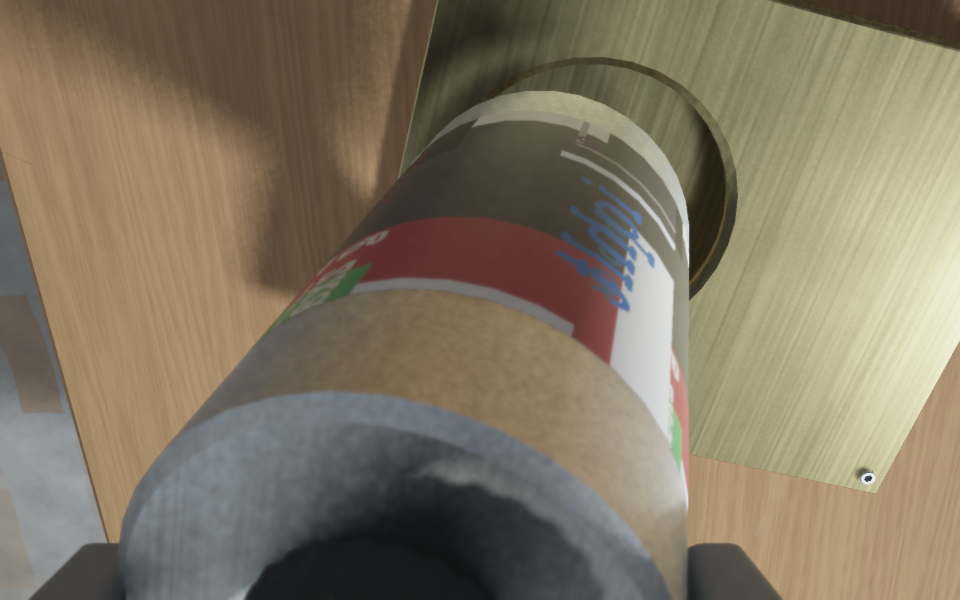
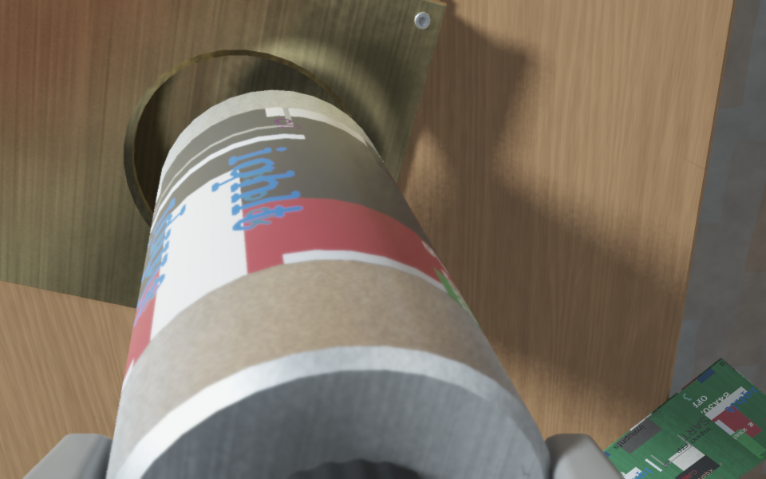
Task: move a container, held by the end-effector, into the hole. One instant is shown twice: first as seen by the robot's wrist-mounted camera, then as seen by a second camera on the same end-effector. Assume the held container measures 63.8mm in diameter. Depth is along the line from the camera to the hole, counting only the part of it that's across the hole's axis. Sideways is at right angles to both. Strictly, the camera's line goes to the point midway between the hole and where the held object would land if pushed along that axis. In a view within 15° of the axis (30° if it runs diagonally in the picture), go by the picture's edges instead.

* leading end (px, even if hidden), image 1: [544, 229]
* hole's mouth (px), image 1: [583, 211]
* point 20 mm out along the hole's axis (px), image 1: [592, 243]
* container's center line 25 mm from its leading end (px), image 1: [526, 274]
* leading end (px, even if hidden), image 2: [275, 198]
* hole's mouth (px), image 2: [246, 172]
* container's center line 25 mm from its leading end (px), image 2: [282, 236]
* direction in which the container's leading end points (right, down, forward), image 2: [-0.20, -0.44, 0.88]
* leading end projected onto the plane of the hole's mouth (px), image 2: [281, 178]
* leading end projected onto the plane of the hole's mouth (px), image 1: [540, 204]
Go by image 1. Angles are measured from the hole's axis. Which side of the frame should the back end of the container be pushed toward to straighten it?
Right
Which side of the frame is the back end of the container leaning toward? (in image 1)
Left
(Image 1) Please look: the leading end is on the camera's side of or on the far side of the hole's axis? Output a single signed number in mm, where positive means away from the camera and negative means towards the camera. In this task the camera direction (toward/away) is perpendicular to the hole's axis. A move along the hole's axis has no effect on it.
-4.3
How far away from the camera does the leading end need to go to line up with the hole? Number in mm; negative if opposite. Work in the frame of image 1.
+4.3
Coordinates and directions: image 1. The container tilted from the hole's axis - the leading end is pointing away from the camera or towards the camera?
away
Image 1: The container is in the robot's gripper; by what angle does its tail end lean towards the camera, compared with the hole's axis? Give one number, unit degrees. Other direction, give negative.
+3
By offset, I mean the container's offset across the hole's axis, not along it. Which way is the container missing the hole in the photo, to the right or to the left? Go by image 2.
It's missing it to the right.
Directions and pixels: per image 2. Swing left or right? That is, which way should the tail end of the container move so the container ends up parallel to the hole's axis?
left
